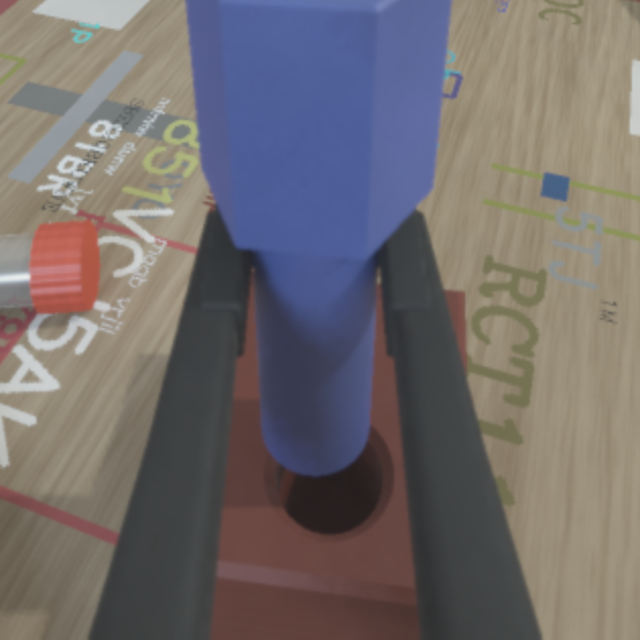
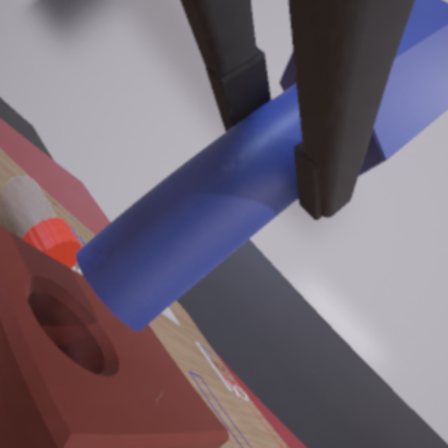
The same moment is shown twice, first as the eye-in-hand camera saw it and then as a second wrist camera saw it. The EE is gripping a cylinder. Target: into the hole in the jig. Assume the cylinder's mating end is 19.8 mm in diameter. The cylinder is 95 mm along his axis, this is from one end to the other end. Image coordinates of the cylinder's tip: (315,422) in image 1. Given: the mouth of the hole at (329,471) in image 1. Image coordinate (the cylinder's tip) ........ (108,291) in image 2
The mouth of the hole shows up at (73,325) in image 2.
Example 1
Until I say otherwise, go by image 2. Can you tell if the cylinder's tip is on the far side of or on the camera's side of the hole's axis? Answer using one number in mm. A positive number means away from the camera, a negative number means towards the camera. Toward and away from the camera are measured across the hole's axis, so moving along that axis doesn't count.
5.2
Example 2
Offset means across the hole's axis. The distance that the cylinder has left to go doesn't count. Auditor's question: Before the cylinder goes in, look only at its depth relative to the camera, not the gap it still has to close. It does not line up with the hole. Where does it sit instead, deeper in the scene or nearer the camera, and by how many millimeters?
Deeper in the scene, 5.2 mm
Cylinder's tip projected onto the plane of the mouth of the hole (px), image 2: (80,318)
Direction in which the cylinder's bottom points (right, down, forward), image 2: [-0.74, 0.63, -0.25]
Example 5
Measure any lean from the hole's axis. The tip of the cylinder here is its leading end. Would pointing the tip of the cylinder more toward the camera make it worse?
Yes
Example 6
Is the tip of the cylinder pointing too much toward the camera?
Yes
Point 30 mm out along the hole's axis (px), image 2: (187,217)
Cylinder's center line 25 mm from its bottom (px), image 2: (205,210)
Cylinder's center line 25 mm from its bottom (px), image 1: (315,330)
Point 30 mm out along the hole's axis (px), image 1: (328,377)
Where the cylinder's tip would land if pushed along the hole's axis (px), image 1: (315,446)
